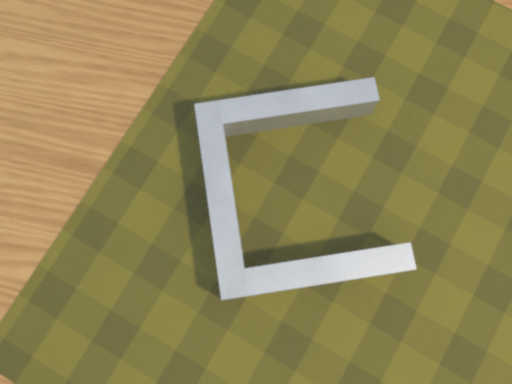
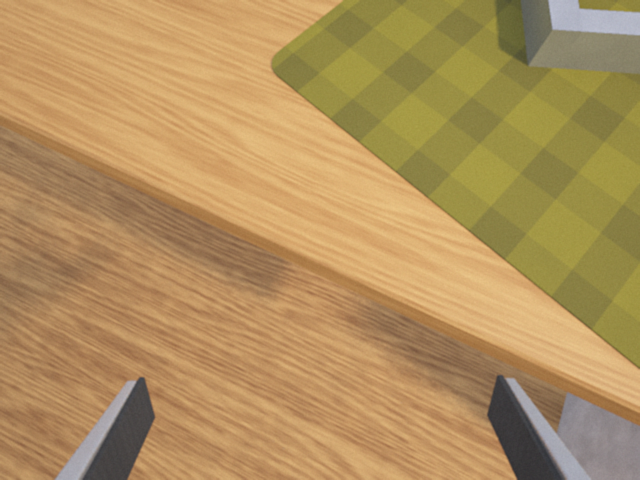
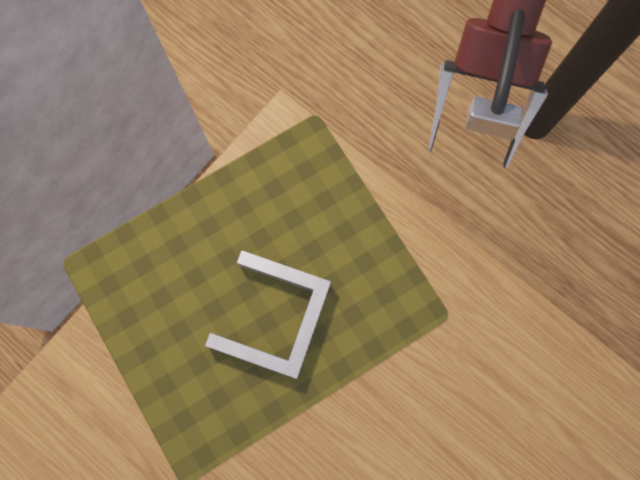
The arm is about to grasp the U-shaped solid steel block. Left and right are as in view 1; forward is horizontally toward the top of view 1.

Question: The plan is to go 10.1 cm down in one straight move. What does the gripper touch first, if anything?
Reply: The table
